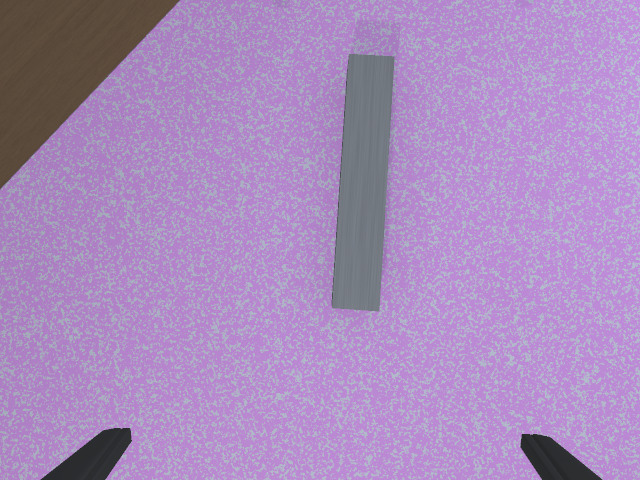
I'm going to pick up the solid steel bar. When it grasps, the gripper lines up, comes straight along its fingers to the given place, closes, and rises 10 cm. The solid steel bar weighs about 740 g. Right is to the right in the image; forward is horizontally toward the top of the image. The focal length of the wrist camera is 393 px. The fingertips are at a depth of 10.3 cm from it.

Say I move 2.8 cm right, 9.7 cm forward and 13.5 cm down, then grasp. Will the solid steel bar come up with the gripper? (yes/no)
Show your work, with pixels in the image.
Open fingertips: (288, 177) and (453, 178)
Their height above the table: 0.7 cm
Way in: clear.
The fingers overlap it by 1.9 cm from their tips.
Width at the pads: 2.6 cm
Once gripped, the pads press on it head-on.
Weight: about 740 g
Center of mass: (361, 184)
The pads can hold that.
Answer: yes
